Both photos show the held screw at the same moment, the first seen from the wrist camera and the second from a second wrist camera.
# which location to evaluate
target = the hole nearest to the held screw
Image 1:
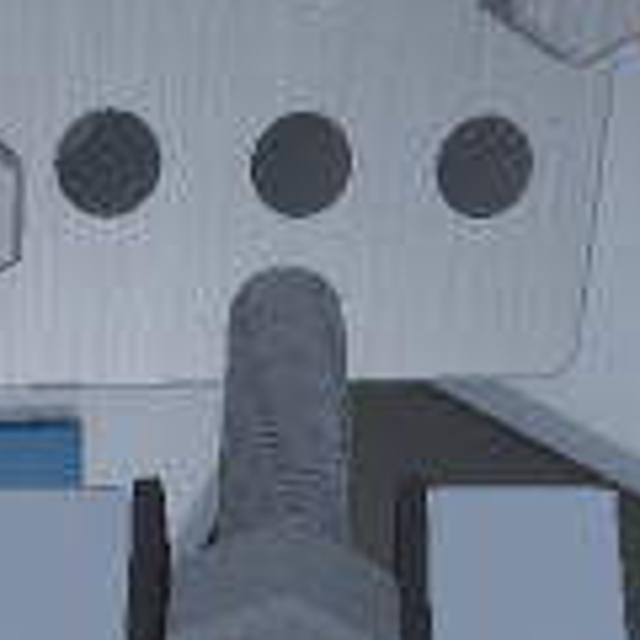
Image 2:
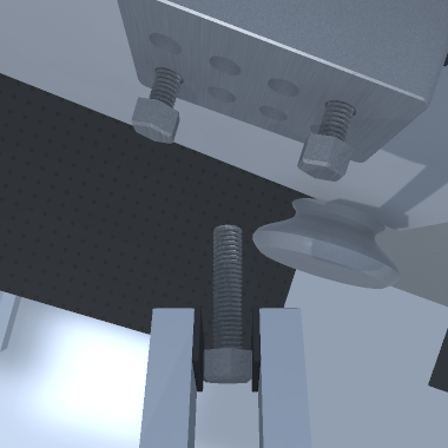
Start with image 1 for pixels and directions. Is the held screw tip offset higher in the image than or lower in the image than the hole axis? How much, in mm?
Lower, 1.4 mm

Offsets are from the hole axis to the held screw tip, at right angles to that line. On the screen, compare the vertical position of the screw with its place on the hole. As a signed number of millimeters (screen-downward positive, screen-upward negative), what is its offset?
+1.4 mm

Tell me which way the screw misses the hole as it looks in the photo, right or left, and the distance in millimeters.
Right, 2.9 millimeters

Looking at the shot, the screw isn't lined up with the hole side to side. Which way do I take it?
Left

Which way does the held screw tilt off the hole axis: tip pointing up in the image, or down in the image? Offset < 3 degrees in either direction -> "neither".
Up

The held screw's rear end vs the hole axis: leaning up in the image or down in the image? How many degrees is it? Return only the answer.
Down, 13 degrees

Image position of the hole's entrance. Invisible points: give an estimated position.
(108, 163)

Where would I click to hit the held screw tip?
(287, 315)

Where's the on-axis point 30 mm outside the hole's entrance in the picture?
(203, 256)

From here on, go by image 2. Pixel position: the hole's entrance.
(283, 87)

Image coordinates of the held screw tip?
(227, 230)

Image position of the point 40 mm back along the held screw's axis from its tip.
(227, 375)

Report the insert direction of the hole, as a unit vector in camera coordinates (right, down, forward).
[0.30, -0.95, -0.07]

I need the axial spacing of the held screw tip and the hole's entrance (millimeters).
41.0 mm

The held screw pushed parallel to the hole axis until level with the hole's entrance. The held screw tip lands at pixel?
(273, 81)

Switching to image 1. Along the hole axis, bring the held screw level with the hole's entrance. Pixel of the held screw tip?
(143, 178)

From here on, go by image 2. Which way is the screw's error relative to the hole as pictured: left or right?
Left

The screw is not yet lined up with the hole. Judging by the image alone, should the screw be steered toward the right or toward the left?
Toward the right

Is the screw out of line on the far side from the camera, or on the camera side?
On the camera side, 1.3 mm.

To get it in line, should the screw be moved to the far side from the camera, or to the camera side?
To the far side from the camera, 1.3 mm.
